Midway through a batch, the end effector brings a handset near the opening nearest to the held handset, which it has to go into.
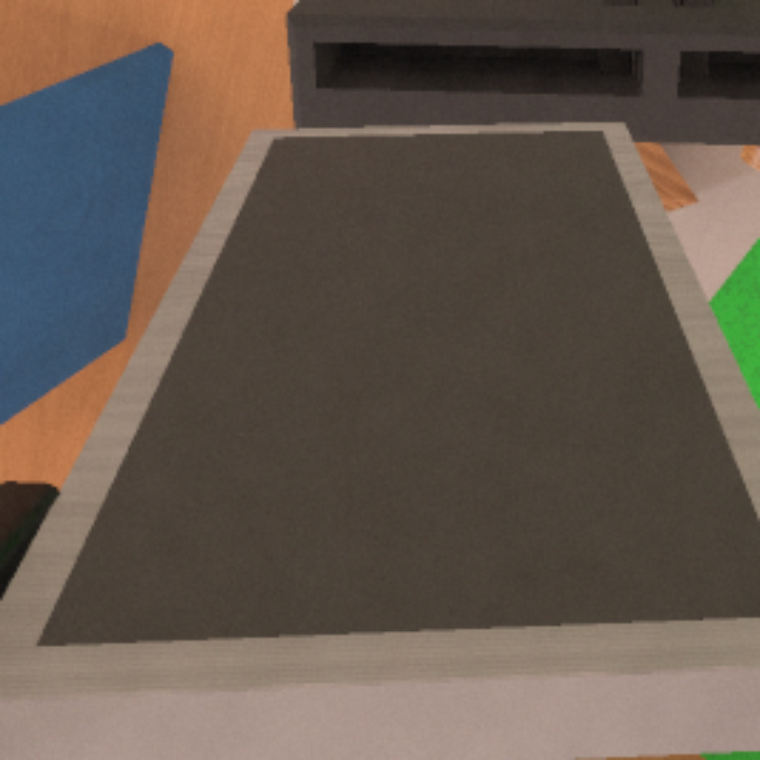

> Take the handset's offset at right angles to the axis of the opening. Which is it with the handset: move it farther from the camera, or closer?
Move it closer to the camera, 8 mm.
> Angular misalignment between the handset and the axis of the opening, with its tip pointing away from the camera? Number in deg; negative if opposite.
+2
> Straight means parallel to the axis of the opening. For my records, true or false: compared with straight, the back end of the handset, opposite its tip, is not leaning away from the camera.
True
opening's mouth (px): (478, 69)
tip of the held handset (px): (440, 148)
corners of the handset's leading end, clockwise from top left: (253, 129), (623, 121), (621, 167), (258, 175)
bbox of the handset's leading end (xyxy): [253, 121, 623, 175]
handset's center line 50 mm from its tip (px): (436, 263)
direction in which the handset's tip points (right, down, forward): [-0.05, -0.41, 0.91]
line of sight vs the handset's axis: 20 degrees
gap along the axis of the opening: 32 mm
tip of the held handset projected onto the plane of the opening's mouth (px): (456, 98)
